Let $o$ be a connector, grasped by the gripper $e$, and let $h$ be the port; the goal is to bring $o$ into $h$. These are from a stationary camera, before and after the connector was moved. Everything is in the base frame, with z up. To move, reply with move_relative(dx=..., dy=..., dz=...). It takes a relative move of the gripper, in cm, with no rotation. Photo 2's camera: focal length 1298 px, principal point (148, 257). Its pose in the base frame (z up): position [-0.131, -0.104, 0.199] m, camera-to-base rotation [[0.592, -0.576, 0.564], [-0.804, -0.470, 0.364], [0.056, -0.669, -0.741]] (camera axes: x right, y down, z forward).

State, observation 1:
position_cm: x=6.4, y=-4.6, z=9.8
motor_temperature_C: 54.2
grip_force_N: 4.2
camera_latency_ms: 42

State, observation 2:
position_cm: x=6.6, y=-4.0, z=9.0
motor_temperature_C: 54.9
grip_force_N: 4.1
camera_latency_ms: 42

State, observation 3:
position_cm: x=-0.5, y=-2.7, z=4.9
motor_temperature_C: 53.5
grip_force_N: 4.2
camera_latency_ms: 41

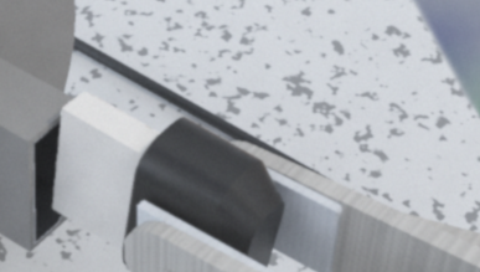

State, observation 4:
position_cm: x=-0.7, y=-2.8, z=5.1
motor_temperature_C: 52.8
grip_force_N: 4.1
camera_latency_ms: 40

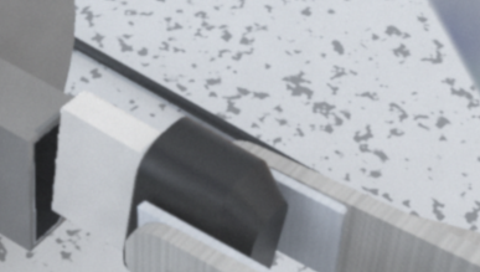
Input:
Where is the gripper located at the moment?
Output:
x=-0.7, y=-2.8, z=5.1
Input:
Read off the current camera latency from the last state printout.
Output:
40 ms
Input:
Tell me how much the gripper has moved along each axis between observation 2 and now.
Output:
x=-7.3, y=1.2, z=-3.9
